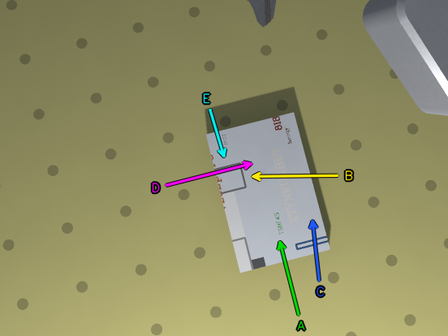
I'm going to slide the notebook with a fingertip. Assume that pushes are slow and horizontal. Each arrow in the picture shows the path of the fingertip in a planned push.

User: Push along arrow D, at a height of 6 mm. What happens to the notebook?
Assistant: It slides, and turns clockwise by about 20° (seen from above).
